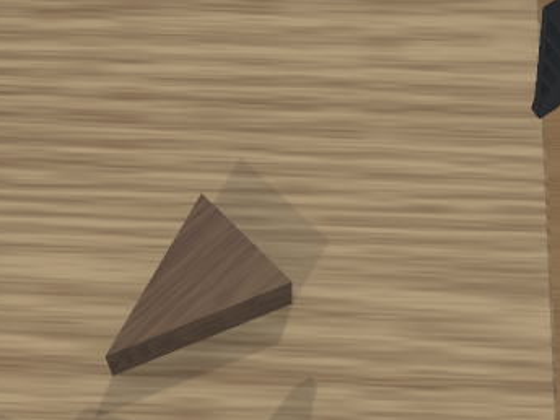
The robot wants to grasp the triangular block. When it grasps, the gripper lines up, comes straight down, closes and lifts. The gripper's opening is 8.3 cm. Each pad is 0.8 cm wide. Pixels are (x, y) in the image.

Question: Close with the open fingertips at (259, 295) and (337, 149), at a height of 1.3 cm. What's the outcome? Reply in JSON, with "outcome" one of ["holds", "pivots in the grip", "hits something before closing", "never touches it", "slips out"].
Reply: {"outcome": "hits something before closing"}
